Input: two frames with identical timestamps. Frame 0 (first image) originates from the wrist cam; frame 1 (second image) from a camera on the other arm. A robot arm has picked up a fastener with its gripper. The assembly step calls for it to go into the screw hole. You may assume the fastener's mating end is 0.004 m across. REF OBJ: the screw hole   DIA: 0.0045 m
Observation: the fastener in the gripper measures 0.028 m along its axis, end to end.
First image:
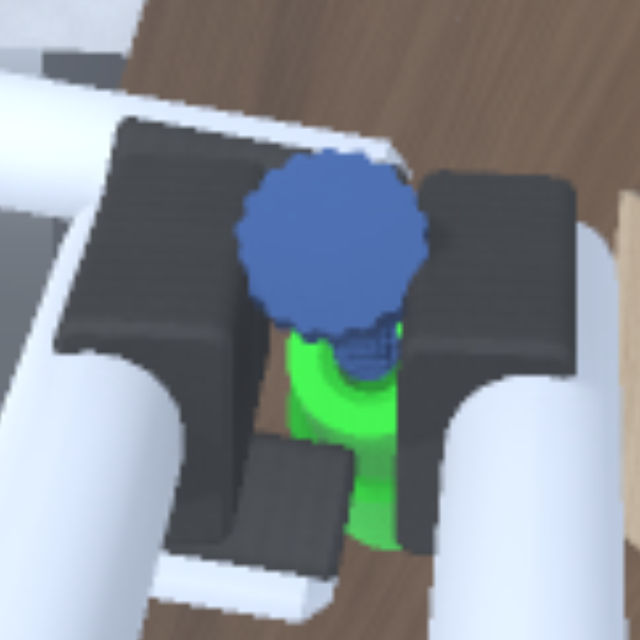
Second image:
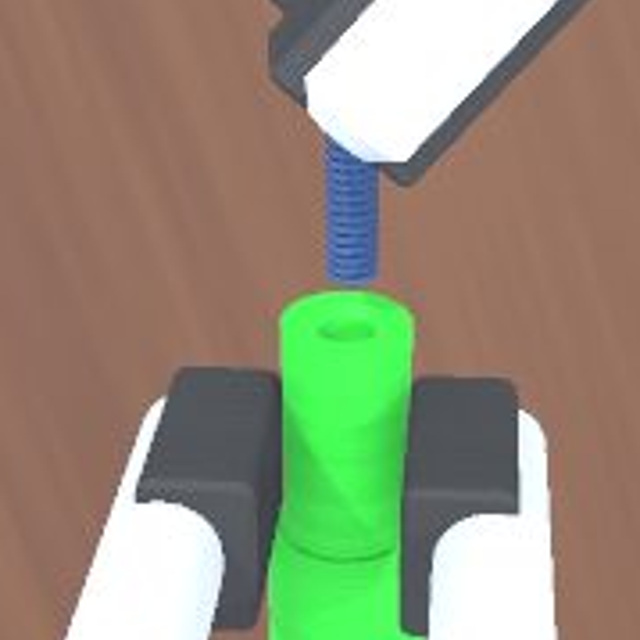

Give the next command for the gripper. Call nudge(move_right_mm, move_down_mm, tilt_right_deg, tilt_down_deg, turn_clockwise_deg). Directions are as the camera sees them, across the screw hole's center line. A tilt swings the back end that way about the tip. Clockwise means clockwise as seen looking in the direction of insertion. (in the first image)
nudge(0.0, -0.4, 1, 0, 0)
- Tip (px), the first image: (367, 349)
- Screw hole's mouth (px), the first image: (370, 354)
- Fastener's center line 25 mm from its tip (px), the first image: (337, 256)
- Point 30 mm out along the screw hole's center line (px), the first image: (341, 243)
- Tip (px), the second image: (352, 274)
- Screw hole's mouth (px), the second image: (346, 321)
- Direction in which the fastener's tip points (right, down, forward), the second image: [-0.06, 0.83, 0.55]
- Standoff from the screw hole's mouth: 4.0 mm
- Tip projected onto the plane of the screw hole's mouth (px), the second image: (352, 321)
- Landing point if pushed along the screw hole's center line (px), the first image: (371, 361)
